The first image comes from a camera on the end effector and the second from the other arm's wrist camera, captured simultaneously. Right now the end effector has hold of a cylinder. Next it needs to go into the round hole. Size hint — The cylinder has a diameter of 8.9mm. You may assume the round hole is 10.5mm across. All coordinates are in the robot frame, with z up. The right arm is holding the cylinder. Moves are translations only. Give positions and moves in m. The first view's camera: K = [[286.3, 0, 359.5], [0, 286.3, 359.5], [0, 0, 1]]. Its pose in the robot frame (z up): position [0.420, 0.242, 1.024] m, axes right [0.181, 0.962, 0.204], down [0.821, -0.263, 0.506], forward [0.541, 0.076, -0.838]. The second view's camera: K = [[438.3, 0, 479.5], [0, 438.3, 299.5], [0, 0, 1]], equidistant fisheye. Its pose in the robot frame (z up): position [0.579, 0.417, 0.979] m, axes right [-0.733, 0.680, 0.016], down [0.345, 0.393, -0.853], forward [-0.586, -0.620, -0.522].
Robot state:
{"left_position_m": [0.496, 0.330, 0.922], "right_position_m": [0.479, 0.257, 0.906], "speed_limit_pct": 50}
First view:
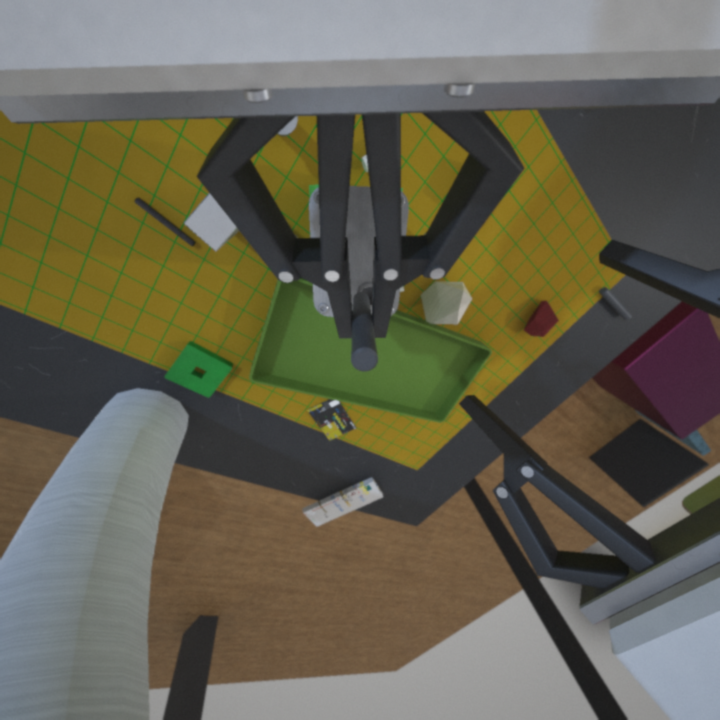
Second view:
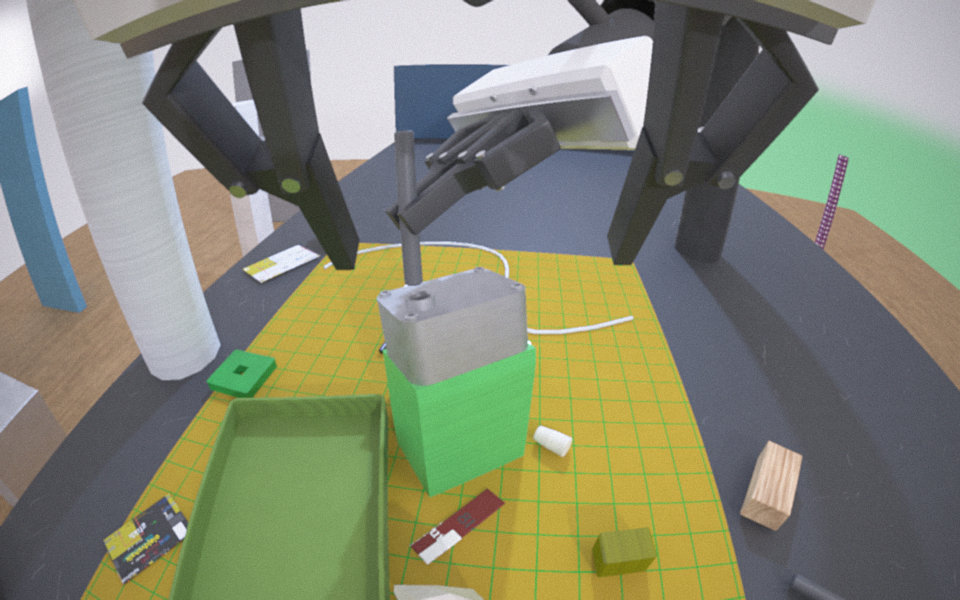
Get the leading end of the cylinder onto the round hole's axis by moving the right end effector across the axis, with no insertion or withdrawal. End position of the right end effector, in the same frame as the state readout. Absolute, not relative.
[0.480, 0.262, 0.907]
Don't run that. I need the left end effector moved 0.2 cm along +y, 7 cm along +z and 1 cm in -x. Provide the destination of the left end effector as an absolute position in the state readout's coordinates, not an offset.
[0.486, 0.332, 0.992]
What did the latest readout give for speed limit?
50%
